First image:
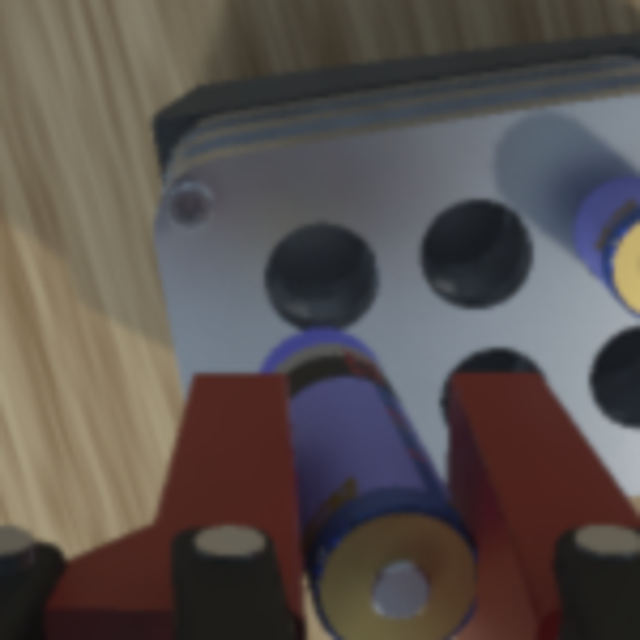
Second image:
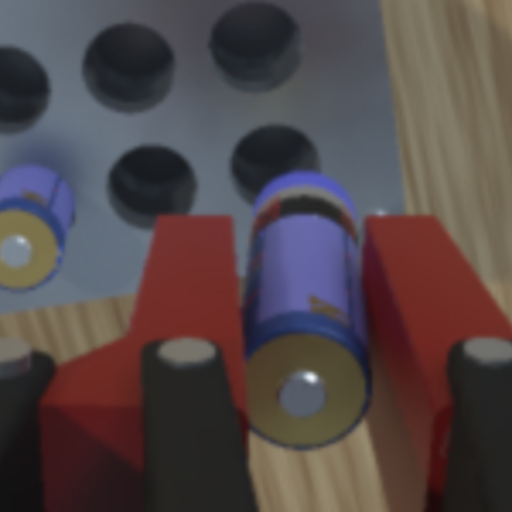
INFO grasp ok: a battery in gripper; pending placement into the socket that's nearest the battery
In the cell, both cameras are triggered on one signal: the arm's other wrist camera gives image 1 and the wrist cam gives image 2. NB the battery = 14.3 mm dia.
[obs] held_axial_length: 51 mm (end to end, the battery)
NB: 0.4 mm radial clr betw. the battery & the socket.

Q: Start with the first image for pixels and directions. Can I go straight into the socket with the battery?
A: Not yet. Swing the battery's rear end 5 degrees left, pivoting on its tip. Move the battery 2.5 mm right and 3.3 mm closer to the camera. Then push it straight in.
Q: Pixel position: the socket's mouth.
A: (322, 279)
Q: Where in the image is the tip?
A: (319, 389)
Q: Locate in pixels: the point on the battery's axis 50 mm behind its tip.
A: (399, 586)
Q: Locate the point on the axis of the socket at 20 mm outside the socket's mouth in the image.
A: (330, 321)
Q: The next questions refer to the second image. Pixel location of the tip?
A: (304, 220)
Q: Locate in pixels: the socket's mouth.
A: (275, 168)
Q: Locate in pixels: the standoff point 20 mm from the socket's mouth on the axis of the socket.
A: (283, 210)
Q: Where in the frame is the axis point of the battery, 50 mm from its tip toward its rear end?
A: (302, 391)
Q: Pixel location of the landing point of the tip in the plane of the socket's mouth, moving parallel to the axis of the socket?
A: (287, 146)
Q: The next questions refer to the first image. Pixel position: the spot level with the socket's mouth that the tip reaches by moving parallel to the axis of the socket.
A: (307, 306)
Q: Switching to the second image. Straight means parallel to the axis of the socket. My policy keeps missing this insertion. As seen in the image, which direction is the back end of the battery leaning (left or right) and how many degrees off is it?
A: Left, 5 degrees
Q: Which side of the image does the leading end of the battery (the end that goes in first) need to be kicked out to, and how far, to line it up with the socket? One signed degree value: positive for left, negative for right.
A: 5°
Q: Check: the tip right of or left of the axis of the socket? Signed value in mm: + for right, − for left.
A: +2.6
